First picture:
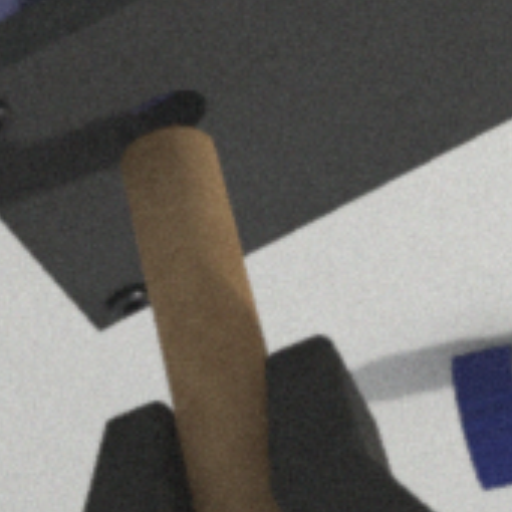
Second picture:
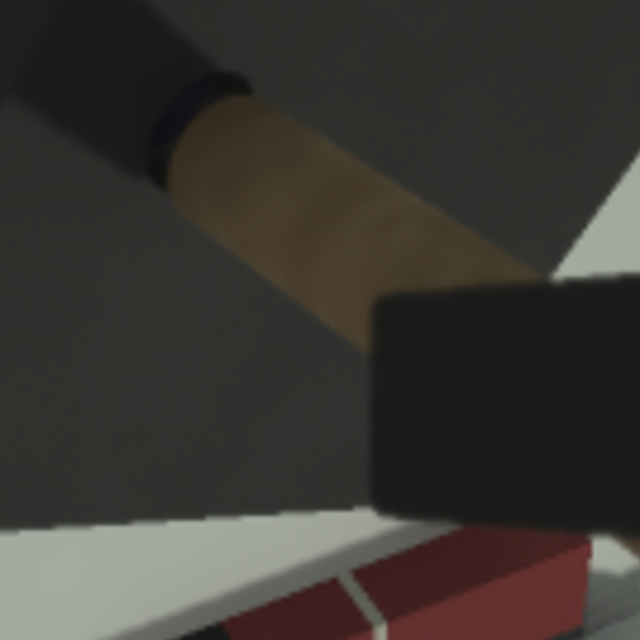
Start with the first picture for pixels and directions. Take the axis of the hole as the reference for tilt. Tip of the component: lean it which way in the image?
Left

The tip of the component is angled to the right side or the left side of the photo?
It is angled to the right side.

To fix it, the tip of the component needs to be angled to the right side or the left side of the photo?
It needs to be angled to the left side.

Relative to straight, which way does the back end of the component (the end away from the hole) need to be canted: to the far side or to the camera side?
Far side

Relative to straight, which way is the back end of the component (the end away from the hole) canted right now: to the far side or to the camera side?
Camera side

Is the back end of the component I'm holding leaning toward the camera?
Yes.

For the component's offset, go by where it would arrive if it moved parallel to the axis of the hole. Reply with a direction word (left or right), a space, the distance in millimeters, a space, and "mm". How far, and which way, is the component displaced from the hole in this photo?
left 1 mm
